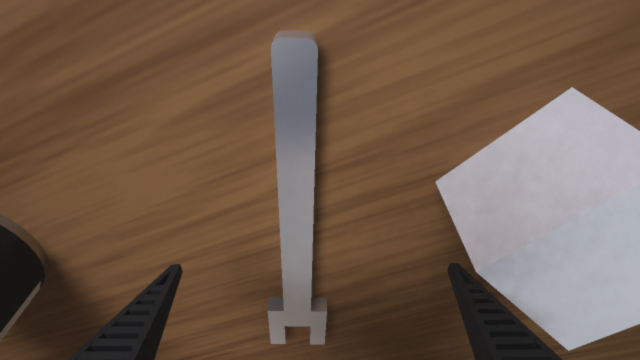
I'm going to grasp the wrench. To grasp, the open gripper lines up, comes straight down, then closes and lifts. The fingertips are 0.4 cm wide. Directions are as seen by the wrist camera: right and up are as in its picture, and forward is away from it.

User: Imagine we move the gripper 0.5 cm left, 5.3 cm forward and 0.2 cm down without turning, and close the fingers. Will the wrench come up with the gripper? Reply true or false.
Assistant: true

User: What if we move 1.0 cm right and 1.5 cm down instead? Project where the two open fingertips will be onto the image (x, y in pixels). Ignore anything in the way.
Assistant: (208, 308) and (475, 307)

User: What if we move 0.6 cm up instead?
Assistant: (181, 252) and (448, 251)

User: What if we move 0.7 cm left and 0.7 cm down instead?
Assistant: (162, 286) and (429, 285)

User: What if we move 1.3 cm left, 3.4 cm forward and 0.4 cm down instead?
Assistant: (182, 257) and (393, 257)
